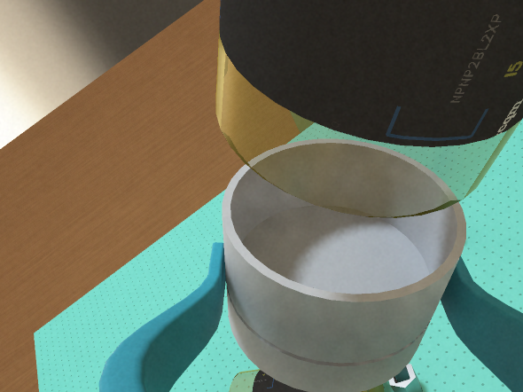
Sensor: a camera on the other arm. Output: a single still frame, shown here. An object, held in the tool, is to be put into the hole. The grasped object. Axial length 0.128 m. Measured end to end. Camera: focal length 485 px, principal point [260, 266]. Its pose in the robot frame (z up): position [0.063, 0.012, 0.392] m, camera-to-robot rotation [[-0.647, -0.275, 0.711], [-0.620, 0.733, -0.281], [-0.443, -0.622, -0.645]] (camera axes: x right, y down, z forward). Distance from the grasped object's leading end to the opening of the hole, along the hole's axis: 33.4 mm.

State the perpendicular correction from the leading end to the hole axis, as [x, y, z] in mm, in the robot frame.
[3.9, -8.6, -1.3]
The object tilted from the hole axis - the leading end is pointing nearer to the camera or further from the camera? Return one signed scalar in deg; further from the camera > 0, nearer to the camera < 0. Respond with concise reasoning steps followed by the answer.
If it were straight, the object would be seen about 59° from end-on
It's seen about 55° from end-on
Its back end leans 59 - 55 = 4° nearer to the camera, so its leading end points further from the camera
Answer: 4
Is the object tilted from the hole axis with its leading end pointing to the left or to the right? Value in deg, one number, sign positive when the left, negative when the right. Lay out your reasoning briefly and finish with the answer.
Leading end at [351, 121]
20 mm back along its center line: [378, 37]
If it were straight, that would be at [366, 31]
The difference has a component of 12.8 px to the right
At about 5.13 px/mm, that's 12.8 / 5.13 = 2.5 mm
Its back end leans asin(2.5 / 20) = 7° that way, so its leading end points to the left
Answer: 7
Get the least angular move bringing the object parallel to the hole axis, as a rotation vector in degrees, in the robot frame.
[0, 8, 2]
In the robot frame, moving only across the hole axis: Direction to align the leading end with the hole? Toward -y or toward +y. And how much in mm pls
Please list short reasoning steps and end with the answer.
Move to the right ≈ 1.4 mm, along [-0.78, -0.44, -0.45]
Move further from the camera ≈ 9.4 mm, along [0.52, -0.85, -0.07]
y: 1.4 × -0.44 + 9.4 × -0.85 = -8.6 mm
Answer: 8.6 mm -y
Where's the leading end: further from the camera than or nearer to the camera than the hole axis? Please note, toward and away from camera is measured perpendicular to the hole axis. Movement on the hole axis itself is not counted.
nearer
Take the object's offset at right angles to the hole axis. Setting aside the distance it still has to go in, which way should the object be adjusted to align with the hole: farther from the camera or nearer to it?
Farther
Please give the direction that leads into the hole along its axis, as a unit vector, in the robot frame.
[0.35, 0.29, -0.89]
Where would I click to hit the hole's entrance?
[342, 206]
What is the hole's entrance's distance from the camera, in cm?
14.5 cm
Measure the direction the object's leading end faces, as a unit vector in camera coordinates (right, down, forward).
[-0.12, 0.59, 0.80]
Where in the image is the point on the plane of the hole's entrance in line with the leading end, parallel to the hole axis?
[333, 227]
